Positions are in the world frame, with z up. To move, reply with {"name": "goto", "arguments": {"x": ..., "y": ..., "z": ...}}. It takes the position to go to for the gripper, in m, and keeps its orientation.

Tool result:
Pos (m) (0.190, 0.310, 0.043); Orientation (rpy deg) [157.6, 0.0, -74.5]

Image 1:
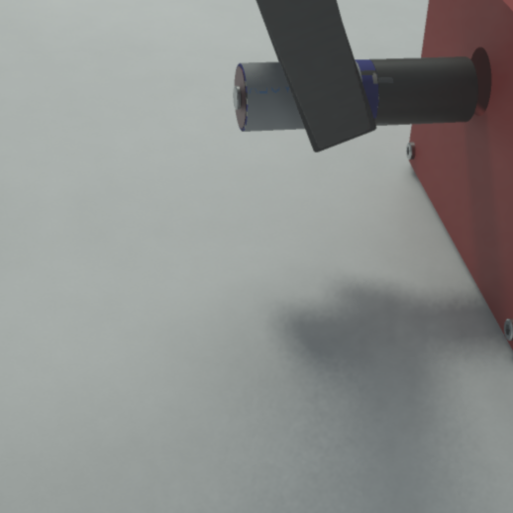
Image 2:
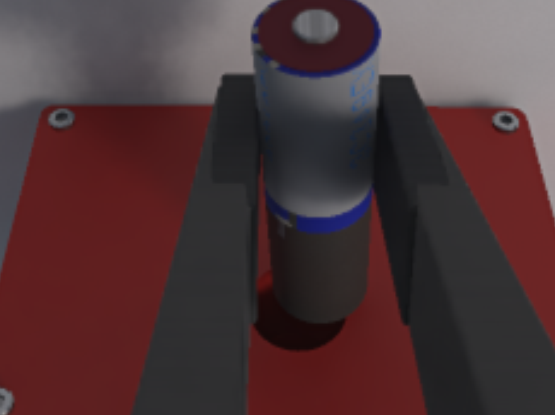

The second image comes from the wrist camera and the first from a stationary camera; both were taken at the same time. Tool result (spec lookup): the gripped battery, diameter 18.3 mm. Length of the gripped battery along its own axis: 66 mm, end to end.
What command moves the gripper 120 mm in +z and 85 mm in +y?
{"name": "goto", "arguments": {"x": 0.190, "y": 0.395, "z": 0.163}}
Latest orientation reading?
[157.6, 0.0, -74.5]
